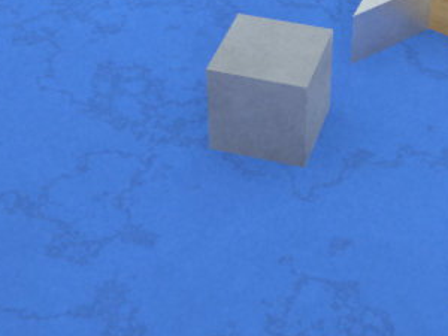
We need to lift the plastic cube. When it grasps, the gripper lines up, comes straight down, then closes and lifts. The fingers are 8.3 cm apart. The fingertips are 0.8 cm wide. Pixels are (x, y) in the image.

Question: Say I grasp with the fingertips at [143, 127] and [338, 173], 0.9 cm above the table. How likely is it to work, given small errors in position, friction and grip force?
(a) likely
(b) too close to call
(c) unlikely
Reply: c
